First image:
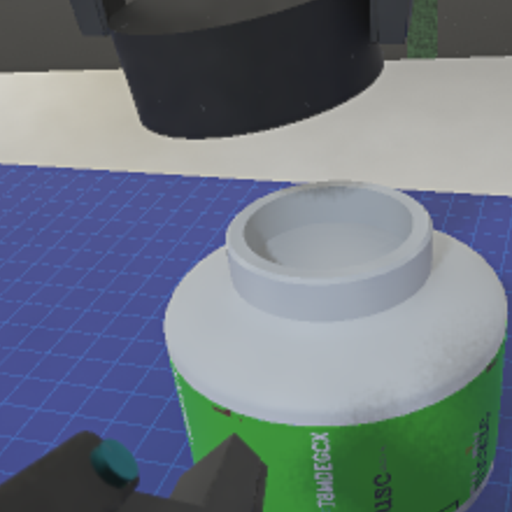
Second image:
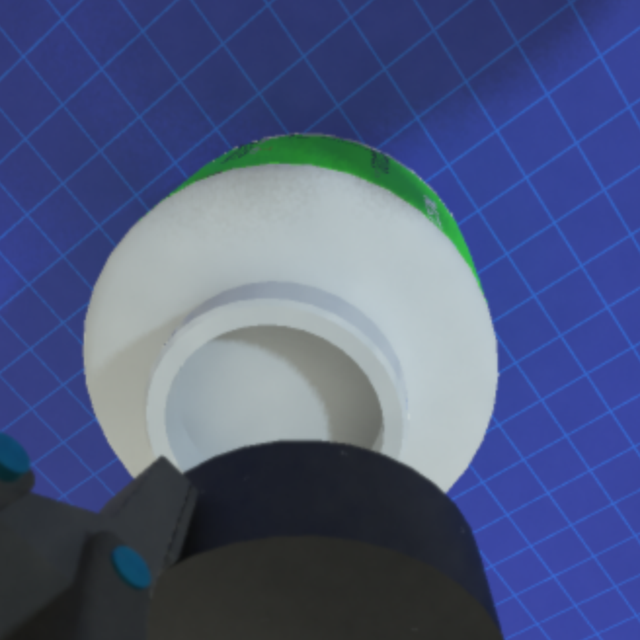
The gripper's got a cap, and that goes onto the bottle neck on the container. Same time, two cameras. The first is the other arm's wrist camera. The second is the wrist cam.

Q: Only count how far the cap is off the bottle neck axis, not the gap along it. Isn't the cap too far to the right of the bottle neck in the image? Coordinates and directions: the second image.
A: Yes
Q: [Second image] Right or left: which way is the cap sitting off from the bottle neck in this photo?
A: right
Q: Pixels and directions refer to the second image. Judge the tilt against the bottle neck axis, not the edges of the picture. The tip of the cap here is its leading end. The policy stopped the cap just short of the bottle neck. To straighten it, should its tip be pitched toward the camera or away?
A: Its tip should be pitched away from the camera.
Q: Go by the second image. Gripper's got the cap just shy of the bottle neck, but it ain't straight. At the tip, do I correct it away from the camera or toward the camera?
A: Away
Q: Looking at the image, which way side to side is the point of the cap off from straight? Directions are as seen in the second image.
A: Left
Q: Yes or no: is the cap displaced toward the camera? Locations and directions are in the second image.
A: No
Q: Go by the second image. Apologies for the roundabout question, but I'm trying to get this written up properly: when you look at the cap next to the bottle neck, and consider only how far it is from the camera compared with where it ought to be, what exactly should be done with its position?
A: Move it closer to the camera
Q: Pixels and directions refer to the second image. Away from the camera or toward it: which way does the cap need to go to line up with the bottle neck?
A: toward
